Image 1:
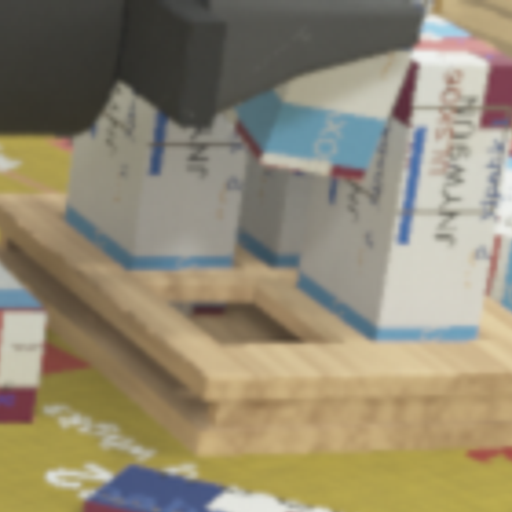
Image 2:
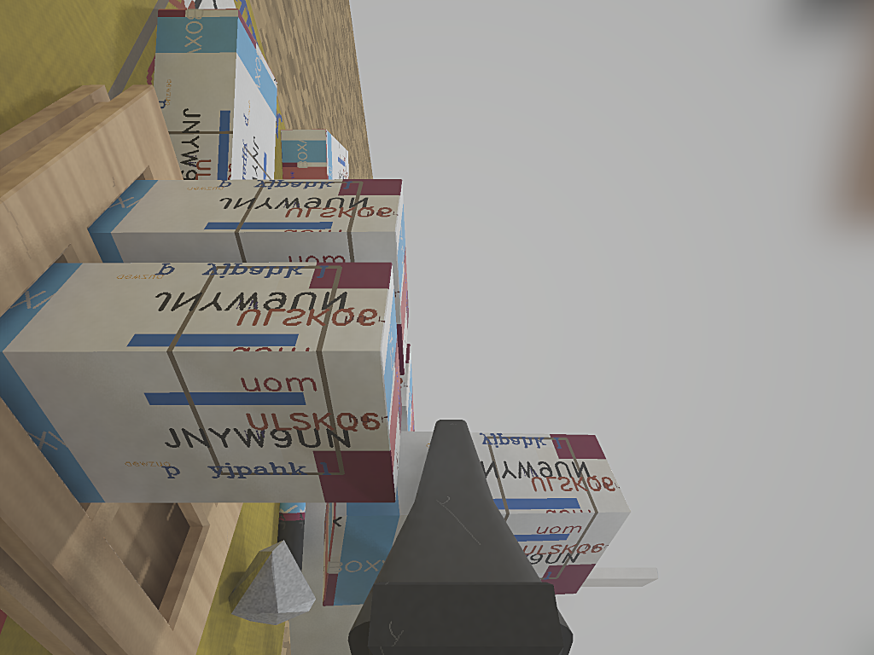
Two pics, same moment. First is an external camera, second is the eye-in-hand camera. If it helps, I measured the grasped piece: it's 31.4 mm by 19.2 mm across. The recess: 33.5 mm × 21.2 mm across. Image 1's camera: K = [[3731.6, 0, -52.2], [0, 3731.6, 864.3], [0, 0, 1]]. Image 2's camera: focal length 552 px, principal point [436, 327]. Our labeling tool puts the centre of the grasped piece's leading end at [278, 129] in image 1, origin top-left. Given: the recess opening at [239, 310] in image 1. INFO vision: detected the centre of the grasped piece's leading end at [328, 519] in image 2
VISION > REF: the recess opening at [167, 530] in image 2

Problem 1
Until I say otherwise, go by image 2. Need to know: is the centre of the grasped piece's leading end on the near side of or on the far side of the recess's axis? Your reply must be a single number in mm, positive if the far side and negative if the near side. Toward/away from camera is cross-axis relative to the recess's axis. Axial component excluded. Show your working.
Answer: Image 2: tip at [328, 519], recess at [167, 530]
Image 1: tip at [278, 129], recess at [239, 310]
Let g be the gap along the axis, d the offset away from image 2's camera, and s the offset downward in image 2
s ≈ -2.0 mm
In image 2 it looks 28.9 mm out along the axis: 0.91 g + 0.42 d = 28.9
In image 1 it looks 2.1 mm across the axis (right is positive): 0.84 d - 0.54 s = 2.1
Solving: g = 31.2 mm, d = 1.2 mm
Answer: 1.2
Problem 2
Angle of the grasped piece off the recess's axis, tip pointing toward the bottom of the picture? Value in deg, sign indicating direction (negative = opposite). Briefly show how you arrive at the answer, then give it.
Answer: Tip at [328, 519]
50 mm back along its center line: [560, 515]
If it were straight, that would be at [579, 519]
The difference has a component of 4.4 px toward the top of the picture
At about 5.08 px/mm, that's 4.4 / 5.08 = 0.9 mm
Its tail end leans asin(0.9 / 50) = 1° that way, so its tip points toward the bottom of the picture
Answer: 1
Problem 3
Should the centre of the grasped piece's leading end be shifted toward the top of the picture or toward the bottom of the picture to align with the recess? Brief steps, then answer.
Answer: Tip at [328, 519], recess at [167, 530]
Gap along the axis ≈ 31.3 mm
Pushed straight in, it lands at [171, 519]
Its miss has a component of 10.9 px toward the top of the picture
Scale that way ≈ 5.43 px/mm
Offset = 10.9 / 5.43 = 2.0 mm
Answer: Down
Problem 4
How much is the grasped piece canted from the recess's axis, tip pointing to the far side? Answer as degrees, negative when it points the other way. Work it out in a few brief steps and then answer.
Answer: If it were straight, the grasped piece would be seen about 79° from end-on
It's seen about 93° from end-on
Its tail end leans 93 - 79 = 14° to the far side, so its tip points to the near side
Answer: -14
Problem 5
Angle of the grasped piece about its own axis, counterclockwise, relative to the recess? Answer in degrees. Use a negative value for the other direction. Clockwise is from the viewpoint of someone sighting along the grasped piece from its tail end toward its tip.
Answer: -2
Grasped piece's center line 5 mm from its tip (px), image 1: [288, 102]
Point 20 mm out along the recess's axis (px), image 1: [255, 195]
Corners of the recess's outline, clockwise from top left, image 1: [144, 280], [255, 279], [338, 341], [223, 342]
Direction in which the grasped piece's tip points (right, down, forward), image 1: [-0.29, 0.79, 0.53]
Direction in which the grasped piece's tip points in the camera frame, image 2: [-0.97, -0.06, -0.22]
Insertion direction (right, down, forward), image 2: [-1.00, 0.00, 0.01]
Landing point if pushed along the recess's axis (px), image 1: [252, 310]
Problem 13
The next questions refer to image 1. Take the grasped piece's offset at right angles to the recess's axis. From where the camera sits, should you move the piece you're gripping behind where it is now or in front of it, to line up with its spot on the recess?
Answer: In front
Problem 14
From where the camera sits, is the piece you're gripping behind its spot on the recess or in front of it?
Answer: Behind
